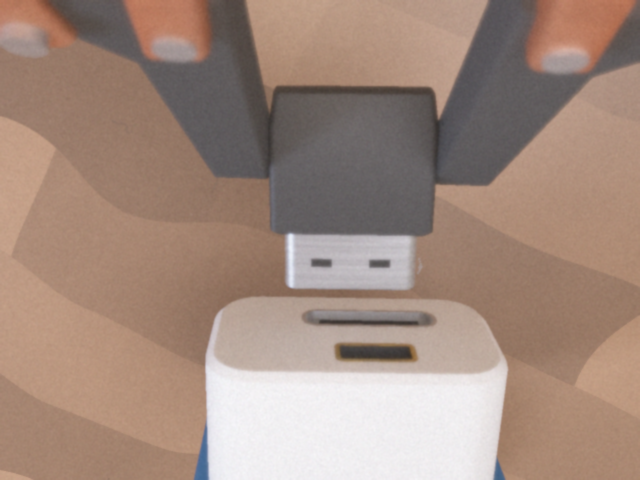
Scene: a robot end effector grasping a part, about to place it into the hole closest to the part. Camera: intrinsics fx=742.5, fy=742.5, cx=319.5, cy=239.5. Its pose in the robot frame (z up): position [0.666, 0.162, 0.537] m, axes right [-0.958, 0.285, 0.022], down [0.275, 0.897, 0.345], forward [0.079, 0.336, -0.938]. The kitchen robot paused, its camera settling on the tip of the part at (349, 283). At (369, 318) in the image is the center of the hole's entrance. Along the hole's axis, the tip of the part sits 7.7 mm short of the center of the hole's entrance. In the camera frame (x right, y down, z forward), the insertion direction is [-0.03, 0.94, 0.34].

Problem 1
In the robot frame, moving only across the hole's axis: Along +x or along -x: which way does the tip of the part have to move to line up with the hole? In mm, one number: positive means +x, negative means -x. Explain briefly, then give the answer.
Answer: Move right ≈ 4.0 mm, along [-0.95, 0.31, 0.09]
Move farther from the camera ≈ 1.7 mm, along [-0.09, 0.03, -1.00]
x: 4.0 × -0.95 + 1.7 × -0.09 = -4.0 mm
Final answer: -4.0
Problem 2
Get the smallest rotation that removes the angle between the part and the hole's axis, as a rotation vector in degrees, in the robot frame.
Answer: [2, -1, -1]
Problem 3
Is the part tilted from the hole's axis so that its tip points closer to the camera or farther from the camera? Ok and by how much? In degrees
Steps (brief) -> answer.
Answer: Tip at (349, 283)
30 mm back along its center line: (353, 123)
If it were straight, that would be at (357, 122)
The difference has a component of 1.4 px closer to the camera
At about 1.15 px/mm, that's 1.4 / 1.15 = 1.2 mm
Its rear end leans asin(1.2 / 30) = 2° that way, so its tip points farther from the camera
Final answer: Farther, 2 degrees
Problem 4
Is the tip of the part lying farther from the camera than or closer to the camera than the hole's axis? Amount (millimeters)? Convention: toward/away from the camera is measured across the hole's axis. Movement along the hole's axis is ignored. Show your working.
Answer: Tip at (349, 283), hole at (369, 318)
Gap along the axis ≈ 7.7 mm
Pushed straight in, it lands at (348, 321)
Its miss has a component of 4.1 px closer to the camera
Scale that way ≈ 2.34 px/mm
Offset = 4.1 / 2.34 = 1.8 mm
Final answer: Closer, 1.8 mm
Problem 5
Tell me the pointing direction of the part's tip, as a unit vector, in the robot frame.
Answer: [0.29, 0.96, -0.04]
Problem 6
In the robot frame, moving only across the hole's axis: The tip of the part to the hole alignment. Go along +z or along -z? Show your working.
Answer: Move right ≈ 4.0 mm, along [-0.95, 0.31, 0.09]
Move farther from the camera ≈ 1.7 mm, along [-0.09, 0.03, -1.00]
z: 4.0 × 0.09 + 1.7 × -1.0 = -1.3 mm
Final answer: -z
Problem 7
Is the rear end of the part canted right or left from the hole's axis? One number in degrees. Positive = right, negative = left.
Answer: -1
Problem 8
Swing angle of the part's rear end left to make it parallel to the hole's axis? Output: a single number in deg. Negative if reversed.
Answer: -1
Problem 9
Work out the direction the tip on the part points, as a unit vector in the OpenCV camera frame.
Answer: [0.00, 0.92, 0.38]
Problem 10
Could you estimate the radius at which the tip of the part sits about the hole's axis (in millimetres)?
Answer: 4.3 mm
